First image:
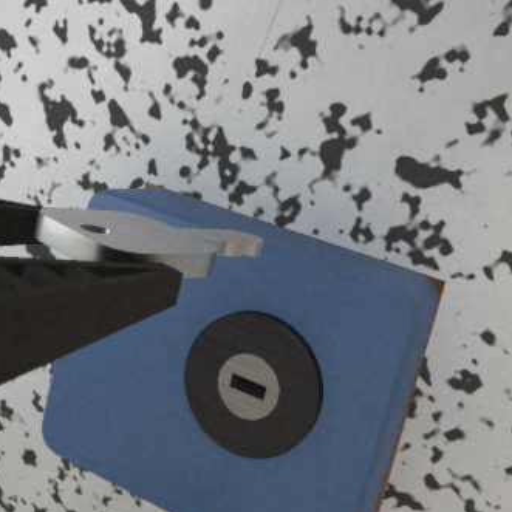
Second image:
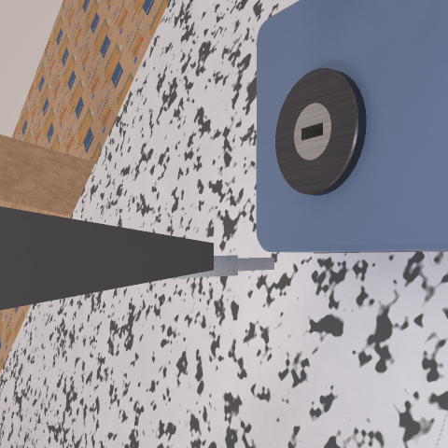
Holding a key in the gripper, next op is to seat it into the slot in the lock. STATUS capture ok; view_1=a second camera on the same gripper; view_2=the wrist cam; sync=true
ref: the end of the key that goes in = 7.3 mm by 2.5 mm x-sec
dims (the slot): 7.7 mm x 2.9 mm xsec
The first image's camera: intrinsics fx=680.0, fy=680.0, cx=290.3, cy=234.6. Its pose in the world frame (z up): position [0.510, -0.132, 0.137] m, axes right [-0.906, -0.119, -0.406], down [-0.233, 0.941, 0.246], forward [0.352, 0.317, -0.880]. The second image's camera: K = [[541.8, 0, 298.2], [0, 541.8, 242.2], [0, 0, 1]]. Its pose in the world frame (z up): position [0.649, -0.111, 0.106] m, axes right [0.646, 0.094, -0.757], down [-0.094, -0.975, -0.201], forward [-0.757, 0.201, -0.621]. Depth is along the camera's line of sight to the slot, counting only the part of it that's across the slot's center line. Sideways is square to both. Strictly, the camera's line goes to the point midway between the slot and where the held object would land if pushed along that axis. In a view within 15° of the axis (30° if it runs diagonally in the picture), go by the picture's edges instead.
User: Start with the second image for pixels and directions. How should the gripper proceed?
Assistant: Swing the key's tail end 14.8 degrees away from the camera, pivoting on its tip. Move the key 30.3 mm up in the image and 5.3 mm away from the camera. Then push it straight in.
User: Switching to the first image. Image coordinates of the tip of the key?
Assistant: (256, 243)
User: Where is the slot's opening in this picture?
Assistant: (248, 386)
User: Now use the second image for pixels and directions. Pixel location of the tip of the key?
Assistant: (269, 263)
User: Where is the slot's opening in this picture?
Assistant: (312, 131)
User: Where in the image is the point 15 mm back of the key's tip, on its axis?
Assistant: (221, 264)
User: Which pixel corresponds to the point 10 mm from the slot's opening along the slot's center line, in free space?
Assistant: (278, 124)
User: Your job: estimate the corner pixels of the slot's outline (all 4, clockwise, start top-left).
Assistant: (301, 128), (323, 122), (323, 135), (301, 140)
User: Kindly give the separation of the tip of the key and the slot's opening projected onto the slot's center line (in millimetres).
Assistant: 12.8 mm
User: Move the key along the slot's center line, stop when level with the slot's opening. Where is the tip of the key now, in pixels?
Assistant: (314, 263)
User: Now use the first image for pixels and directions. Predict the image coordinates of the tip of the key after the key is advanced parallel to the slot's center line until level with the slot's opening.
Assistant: (284, 237)
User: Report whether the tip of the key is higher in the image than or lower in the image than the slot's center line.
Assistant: higher
